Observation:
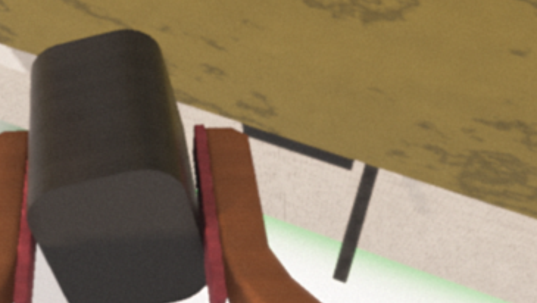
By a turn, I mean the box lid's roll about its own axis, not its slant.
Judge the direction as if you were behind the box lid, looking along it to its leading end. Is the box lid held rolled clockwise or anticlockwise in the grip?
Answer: anticlockwise
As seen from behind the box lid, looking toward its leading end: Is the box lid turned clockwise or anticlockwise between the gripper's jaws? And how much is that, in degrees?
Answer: 14° anticlockwise
